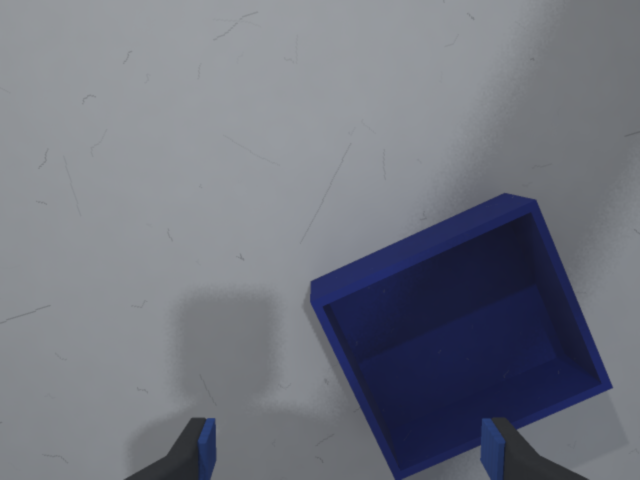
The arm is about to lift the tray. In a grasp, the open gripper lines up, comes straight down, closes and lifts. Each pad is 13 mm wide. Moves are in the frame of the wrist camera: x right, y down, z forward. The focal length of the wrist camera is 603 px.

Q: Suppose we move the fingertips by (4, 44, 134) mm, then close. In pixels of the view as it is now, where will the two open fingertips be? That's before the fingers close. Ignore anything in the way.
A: (270, 437) and (418, 437)

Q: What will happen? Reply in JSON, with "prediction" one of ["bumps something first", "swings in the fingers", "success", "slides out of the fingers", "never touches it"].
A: {"prediction": "bumps something first"}
